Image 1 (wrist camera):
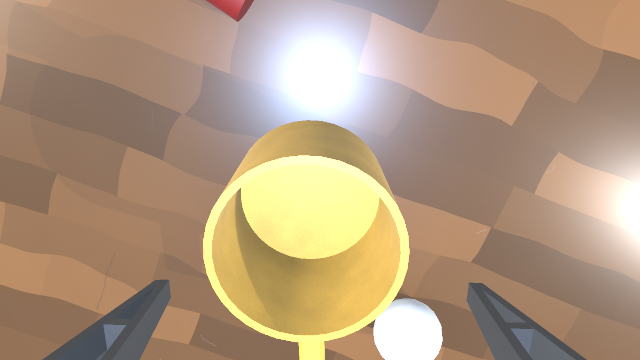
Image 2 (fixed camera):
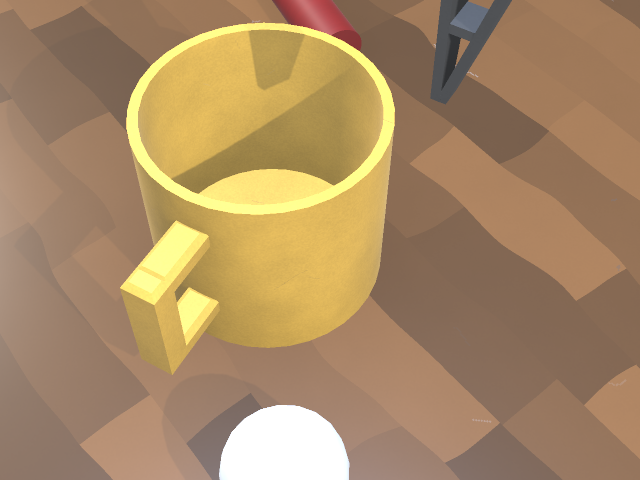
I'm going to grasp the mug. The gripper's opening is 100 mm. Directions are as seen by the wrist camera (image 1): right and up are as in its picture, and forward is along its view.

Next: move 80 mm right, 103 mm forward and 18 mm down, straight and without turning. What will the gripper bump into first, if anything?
The mug
